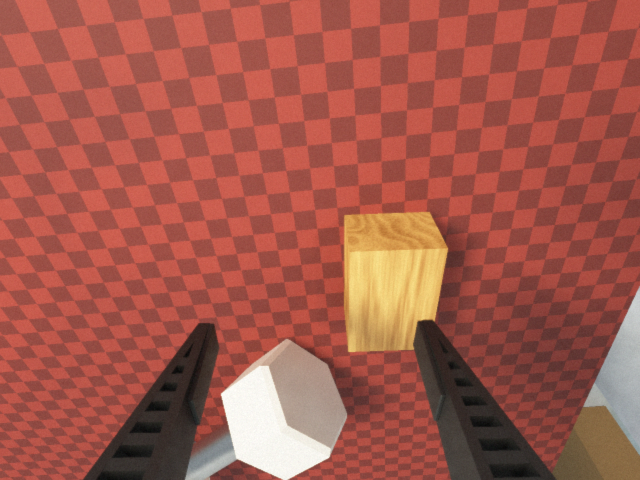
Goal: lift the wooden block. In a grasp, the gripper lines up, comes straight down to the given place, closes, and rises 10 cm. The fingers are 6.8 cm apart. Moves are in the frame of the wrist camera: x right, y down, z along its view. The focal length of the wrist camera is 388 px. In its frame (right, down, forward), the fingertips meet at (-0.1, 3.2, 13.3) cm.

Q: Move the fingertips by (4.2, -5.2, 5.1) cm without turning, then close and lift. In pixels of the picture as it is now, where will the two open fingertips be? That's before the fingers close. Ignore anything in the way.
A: (334, 200) and (477, 198)

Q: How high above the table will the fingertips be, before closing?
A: 1.1 cm

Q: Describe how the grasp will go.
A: The fingers miss it, and close on air.

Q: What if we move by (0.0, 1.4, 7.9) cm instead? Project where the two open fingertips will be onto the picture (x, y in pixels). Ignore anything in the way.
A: (255, 325) and (379, 324)

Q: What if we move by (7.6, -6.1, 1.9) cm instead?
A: (423, 169) and (594, 167)
